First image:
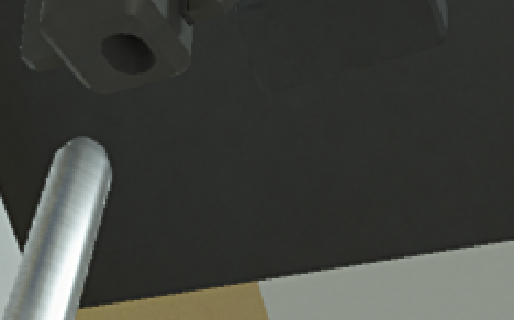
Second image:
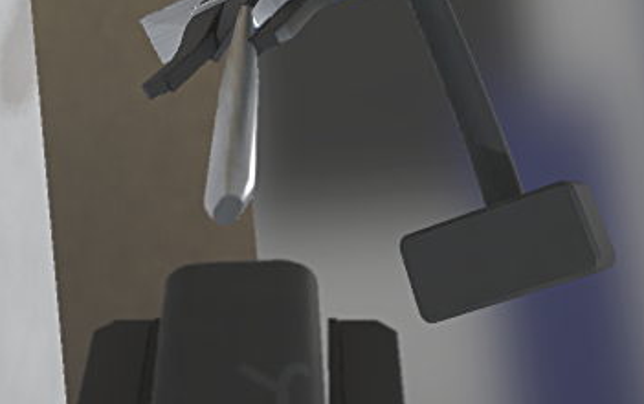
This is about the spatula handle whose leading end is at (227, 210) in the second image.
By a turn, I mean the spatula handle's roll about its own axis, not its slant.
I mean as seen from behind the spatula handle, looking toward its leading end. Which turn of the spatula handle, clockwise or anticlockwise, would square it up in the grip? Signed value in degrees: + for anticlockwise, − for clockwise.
28

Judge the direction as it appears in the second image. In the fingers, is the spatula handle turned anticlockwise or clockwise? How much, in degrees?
anticlockwise, 28 deg

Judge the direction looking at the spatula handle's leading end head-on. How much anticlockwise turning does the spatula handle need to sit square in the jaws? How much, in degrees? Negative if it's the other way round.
-28
